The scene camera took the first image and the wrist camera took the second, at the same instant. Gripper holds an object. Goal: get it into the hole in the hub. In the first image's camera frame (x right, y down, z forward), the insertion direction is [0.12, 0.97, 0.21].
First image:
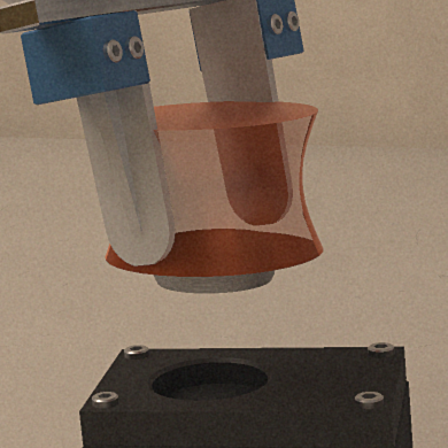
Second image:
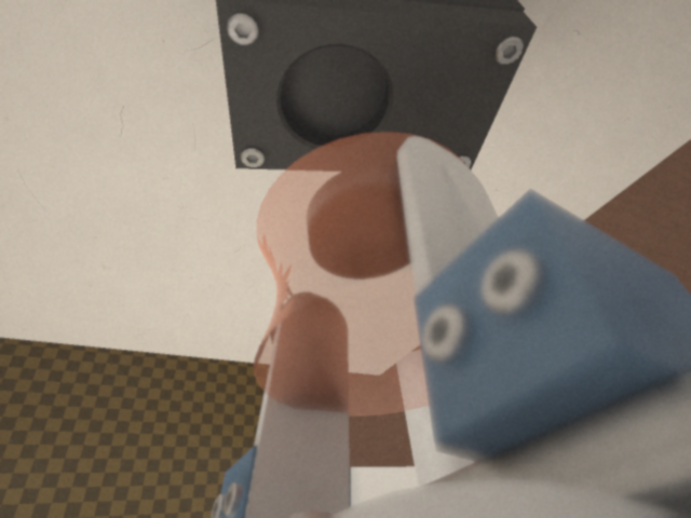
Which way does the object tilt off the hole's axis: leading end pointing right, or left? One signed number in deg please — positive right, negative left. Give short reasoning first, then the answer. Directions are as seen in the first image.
Leading end at [214, 280]
30 mm back along its center line: [208, 160]
If it were straight, that would be at [203, 161]
The difference has a component of 5.2 px right
At about 4.15 px/mm, that's 5.2 / 4.15 = 1.3 mm
Its tail end leans asin(1.3 / 30) = 2° that way, so its leading end points left
So: -2
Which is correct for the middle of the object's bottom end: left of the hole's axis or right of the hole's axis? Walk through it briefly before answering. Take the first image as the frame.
Leading end at [214, 280], hole at [209, 378]
Gap along the axis ≈ 29.8 mm
Pushed straight in, it lands at [224, 394]
Its miss has a component of 14.0 px right
Scale that way ≈ 3.96 px/mm
Offset = 14.0 / 3.96 = 3.5 mm
So: right
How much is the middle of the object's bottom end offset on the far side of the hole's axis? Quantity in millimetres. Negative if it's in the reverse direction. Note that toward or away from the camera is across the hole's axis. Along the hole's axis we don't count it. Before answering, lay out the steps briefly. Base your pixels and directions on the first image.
The first image: leading end at [214, 280], hole at [209, 378]
The second image: leading end at [364, 211], hole at [335, 104]
Let g be the gap along the axis, d the offset away from the first image's camera, and s the offset to the right in the first image
s ≈ 3.5 mm
In the first image it looks 23.9 mm out along the axis: 0.94 g + 0.34 d = 23.9
In the second image it looks 26.1 mm out along the axis: 0.52 g - 0.85 d + 0.03 s = 26.1
Solving: g = 29.9 mm, d = -12.3 mm
So: -12.3
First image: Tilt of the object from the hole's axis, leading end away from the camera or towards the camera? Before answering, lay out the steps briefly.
Leading end at [214, 280]
30 mm back along its center line: [208, 160]
If it were straight, that would be at [203, 161]
The difference has a component of 1.5 px away from the camera
At about 0.86 px/mm, that's 1.5 / 0.86 = 1.7 mm
Its tail end leans asin(1.7 / 30) = 3° that way, so its leading end points towards the camera
So: towards
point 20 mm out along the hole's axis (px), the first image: [202, 304]
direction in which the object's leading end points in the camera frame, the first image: [0.07, 0.99, 0.16]
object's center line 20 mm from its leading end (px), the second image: [379, 272]
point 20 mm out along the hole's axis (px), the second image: [342, 149]
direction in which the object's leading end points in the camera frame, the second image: [-0.13, -0.74, 0.66]
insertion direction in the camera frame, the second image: [-0.09, -0.79, 0.61]
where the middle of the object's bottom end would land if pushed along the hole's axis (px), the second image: [351, 139]
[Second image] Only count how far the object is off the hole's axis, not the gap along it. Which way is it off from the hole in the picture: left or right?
Right
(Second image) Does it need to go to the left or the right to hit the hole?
left
